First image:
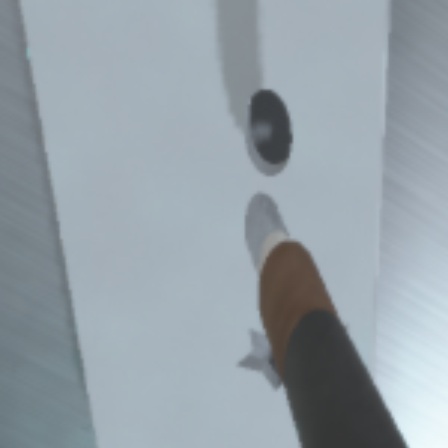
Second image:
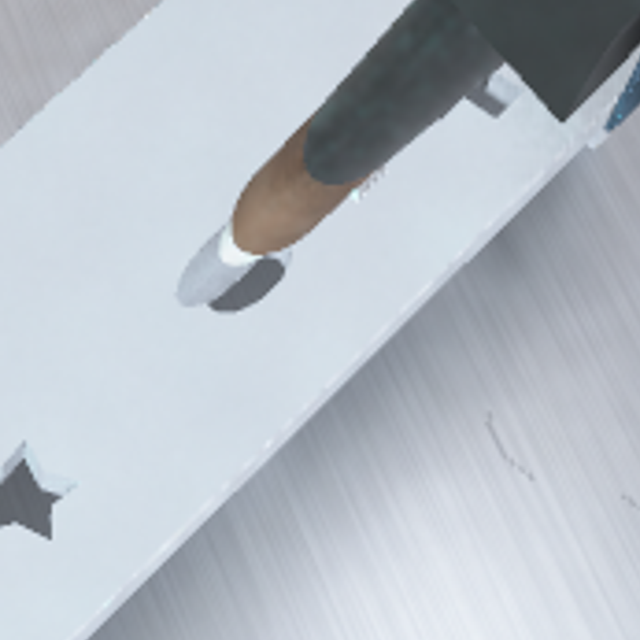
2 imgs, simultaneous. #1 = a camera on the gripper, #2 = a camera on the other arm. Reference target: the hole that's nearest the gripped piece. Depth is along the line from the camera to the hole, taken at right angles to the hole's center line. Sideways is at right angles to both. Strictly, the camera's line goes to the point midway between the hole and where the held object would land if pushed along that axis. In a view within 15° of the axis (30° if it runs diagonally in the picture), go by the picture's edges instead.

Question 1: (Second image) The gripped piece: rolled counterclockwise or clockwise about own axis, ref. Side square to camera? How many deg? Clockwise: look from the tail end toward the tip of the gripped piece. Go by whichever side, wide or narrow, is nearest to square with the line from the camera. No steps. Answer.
0 degrees

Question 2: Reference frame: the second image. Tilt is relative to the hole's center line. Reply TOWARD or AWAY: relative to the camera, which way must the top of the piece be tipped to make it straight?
AWAY

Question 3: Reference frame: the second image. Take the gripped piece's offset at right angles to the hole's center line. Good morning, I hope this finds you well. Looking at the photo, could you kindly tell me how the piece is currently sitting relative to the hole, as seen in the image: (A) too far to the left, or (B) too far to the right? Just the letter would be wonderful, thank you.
A

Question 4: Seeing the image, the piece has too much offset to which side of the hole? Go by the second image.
The left

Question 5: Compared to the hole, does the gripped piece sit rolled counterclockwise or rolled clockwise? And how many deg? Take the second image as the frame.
1 degree counterclockwise

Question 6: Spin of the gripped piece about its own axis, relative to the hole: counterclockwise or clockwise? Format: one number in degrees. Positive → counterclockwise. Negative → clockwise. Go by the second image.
1

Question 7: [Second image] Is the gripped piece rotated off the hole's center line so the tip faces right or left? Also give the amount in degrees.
19 degrees left

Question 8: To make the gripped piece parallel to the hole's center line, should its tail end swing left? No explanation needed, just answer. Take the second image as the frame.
yes

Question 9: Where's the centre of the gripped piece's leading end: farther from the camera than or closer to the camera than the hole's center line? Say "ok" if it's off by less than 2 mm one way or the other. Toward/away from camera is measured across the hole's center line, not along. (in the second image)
closer

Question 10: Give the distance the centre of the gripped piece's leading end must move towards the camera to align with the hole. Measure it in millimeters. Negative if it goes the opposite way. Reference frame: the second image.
-8
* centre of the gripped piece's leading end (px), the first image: (259, 221)
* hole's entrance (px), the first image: (268, 133)
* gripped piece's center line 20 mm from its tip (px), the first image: (290, 298)
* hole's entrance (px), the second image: (248, 274)
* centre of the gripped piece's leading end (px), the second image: (204, 279)
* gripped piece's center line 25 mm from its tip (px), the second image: (312, 173)
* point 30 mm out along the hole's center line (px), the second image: (295, 79)
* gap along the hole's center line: 8 mm
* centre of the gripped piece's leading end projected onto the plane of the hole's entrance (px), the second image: (194, 324)
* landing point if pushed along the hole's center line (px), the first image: (269, 193)

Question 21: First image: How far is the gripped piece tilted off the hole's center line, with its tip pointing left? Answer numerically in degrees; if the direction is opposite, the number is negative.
19

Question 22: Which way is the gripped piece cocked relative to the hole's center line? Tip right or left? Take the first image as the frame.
left

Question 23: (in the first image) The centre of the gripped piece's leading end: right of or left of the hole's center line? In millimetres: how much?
3 mm right

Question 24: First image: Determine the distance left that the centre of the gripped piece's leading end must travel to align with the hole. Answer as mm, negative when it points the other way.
3
